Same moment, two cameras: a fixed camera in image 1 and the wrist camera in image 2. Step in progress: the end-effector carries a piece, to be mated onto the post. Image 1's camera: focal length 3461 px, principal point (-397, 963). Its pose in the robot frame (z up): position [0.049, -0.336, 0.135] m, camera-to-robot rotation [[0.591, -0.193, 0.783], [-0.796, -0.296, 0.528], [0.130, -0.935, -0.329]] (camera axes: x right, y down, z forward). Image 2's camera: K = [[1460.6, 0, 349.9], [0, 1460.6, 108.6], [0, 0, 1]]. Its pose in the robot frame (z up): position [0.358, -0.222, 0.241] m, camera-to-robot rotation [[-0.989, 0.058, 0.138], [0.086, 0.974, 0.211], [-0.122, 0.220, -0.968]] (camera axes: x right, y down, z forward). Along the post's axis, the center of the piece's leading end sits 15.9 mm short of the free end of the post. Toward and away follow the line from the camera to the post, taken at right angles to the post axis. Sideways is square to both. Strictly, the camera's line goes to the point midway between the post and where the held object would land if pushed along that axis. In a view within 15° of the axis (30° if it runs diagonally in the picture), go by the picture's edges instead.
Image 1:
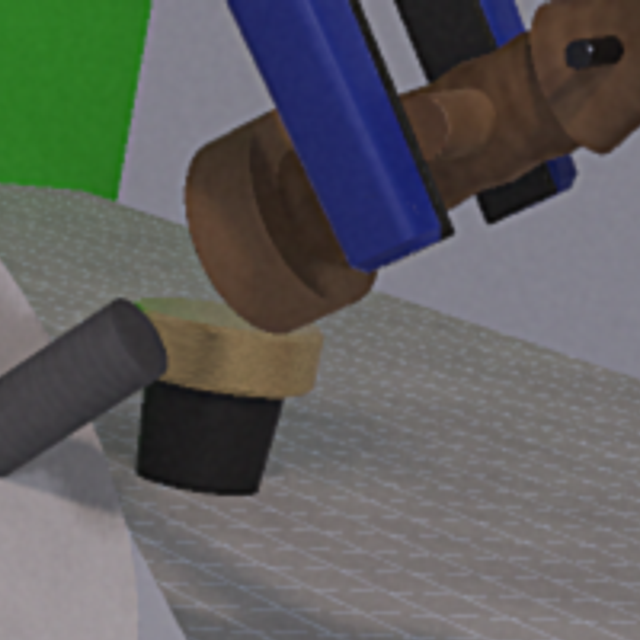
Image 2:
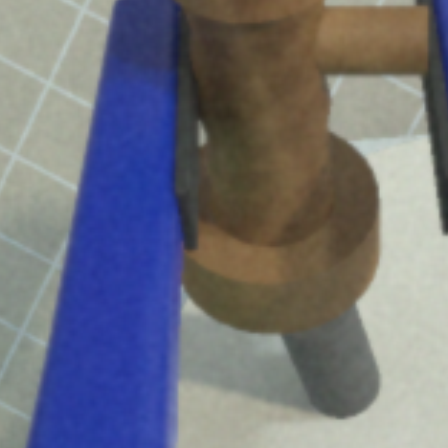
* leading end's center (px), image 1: (248, 238)
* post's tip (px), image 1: (139, 337)
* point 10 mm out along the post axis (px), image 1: (213, 288)
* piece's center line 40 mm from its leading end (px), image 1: (577, 77)
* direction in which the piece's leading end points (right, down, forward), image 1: [-0.66, 0.24, 0.71]
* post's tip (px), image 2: (311, 301)
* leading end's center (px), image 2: (278, 252)
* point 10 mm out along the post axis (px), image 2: (294, 258)
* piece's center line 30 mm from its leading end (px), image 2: (259, 45)
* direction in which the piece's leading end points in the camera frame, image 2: [0.02, 0.70, 0.72]
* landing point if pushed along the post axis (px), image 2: (306, 320)
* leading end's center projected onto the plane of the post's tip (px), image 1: (130, 316)

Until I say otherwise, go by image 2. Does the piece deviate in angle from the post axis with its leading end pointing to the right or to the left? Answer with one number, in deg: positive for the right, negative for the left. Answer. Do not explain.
-11

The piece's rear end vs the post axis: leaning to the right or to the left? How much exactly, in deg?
right, 11°

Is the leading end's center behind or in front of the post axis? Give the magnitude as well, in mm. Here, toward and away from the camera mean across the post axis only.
in front, 2.1 mm

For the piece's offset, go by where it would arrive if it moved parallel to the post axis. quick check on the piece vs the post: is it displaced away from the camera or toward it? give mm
toward the camera, 2.1 mm

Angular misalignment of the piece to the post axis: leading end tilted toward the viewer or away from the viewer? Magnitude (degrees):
toward, 5°

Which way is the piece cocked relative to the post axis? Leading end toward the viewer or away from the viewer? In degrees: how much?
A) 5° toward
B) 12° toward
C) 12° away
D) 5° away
A
